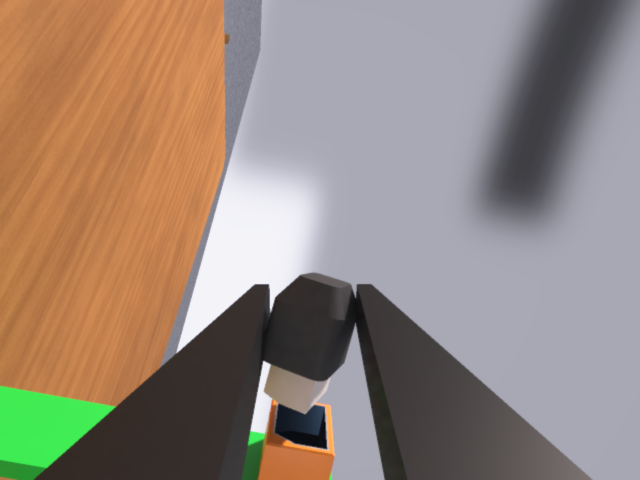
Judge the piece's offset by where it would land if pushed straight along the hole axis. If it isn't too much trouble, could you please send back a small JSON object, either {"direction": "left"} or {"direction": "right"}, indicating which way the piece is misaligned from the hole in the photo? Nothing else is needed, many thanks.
{"direction": "left"}
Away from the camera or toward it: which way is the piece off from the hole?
away
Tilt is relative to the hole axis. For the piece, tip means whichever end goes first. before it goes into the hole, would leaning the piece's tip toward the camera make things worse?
yes
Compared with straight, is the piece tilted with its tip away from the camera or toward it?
It's tilted with its tip toward the camera.
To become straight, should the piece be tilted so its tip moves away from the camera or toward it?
It should be tilted so its tip moves away from the camera.
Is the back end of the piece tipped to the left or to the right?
right
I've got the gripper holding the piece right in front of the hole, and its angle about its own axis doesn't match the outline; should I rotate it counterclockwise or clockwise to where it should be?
Rotate it 19° counterclockwise.
